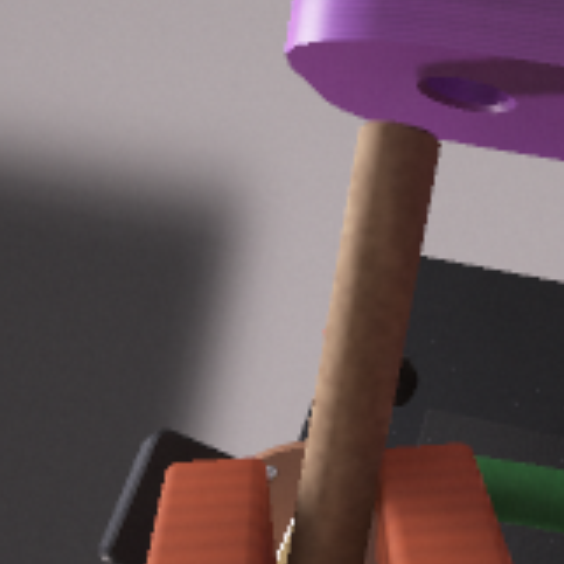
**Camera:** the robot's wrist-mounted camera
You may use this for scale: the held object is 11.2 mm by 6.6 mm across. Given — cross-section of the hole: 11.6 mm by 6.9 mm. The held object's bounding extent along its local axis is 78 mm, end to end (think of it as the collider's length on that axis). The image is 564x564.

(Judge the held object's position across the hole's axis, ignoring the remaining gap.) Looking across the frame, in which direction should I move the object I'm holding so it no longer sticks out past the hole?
To the right.
